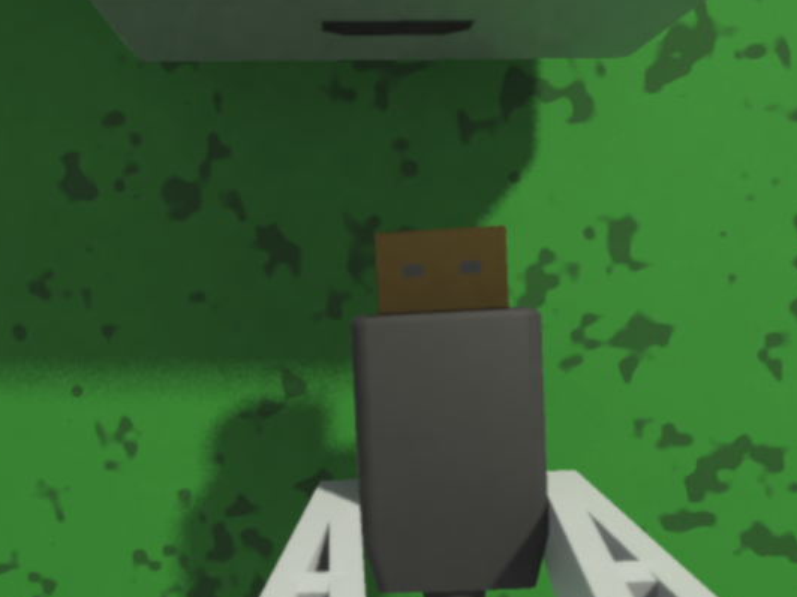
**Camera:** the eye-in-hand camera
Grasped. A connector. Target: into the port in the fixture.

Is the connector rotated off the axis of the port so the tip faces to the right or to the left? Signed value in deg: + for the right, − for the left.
-3
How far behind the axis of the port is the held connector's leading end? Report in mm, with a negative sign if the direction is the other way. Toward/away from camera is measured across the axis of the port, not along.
3.7
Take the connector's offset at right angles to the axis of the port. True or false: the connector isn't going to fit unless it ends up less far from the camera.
True
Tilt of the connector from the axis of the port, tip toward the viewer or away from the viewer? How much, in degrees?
toward, 1°
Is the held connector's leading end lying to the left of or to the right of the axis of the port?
right
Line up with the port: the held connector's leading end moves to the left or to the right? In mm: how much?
left, 4.8 mm
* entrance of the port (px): (396, 28)
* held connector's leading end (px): (438, 230)
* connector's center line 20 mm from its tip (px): (446, 410)
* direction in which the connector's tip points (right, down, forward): [-0.06, -1.00, -0.08]
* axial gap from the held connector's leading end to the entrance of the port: 21.0 mm
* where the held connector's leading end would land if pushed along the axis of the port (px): (441, 35)
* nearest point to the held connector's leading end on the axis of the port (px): (393, 228)
